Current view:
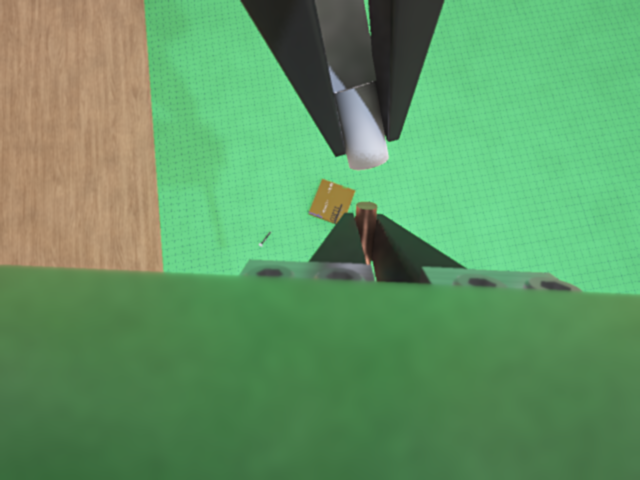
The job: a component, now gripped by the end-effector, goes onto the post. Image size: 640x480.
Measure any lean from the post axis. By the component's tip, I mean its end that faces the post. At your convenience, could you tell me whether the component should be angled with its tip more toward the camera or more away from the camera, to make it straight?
Toward
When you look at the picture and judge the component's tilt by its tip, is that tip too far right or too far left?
The tip is too far right.
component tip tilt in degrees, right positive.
16
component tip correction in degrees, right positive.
-16
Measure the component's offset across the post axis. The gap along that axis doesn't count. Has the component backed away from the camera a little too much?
Yes
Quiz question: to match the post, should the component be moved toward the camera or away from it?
Toward it
